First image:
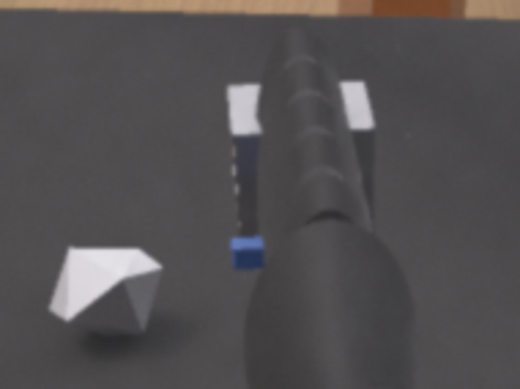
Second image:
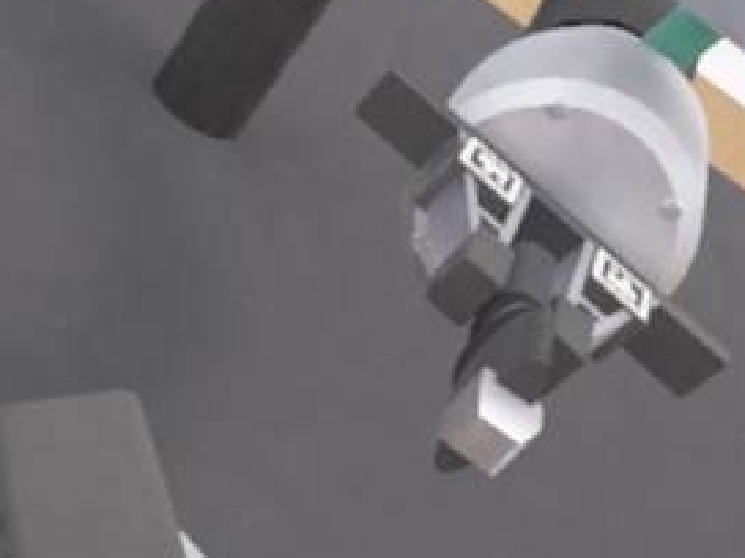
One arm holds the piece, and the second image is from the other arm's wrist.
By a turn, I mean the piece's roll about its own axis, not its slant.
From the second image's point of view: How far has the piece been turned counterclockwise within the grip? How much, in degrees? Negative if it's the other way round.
6
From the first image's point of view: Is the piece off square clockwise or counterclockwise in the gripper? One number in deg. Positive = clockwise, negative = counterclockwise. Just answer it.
6
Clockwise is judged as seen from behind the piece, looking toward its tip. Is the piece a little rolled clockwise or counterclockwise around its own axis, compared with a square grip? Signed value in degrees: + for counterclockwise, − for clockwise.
-6
